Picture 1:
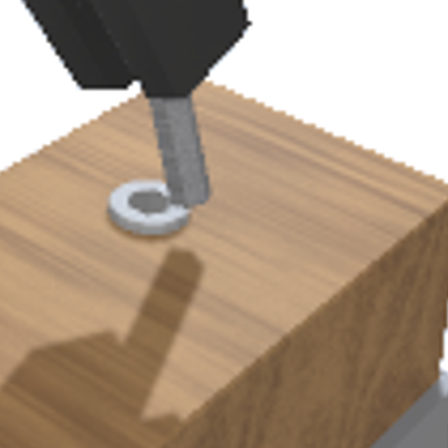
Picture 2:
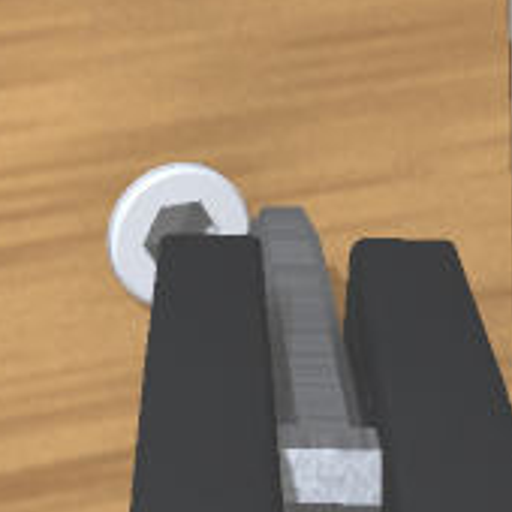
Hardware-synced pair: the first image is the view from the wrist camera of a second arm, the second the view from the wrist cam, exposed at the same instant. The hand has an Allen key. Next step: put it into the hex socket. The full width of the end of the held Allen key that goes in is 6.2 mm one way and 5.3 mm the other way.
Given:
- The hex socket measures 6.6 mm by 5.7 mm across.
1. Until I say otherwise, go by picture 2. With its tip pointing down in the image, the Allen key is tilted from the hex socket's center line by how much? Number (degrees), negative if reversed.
-1
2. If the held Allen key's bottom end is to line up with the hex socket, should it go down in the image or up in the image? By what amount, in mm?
0.6 mm down
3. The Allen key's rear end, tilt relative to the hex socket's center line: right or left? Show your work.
Tip at [281, 236]
30 mm back along its center line: [310, 398]
If it were straight, that would be at [450, 380]
The difference has a component of 131.5 px left
At about 14.03 px/mm, that's 131.5 / 14.03 = 9.4 mm
Its rear end leans asin(9.4 / 30) = 18° that way, so its tip points right
=> left
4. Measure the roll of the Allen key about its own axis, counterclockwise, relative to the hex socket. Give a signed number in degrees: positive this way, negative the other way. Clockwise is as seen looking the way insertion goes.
-4
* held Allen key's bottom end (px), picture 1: [191, 200]
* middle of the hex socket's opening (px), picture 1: [149, 201]
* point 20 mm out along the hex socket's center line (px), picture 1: [157, 78]
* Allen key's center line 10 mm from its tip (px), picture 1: [177, 133]
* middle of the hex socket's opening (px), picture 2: [183, 239]
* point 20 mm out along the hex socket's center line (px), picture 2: [275, 329]
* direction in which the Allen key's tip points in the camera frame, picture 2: [0.02, -0.18, 0.98]
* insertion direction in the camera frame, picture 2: [-0.30, -0.15, 0.94]
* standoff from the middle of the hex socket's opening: 3.3 mm
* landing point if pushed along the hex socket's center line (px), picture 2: [266, 223]
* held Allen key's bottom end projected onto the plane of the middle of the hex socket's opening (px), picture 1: [190, 220]
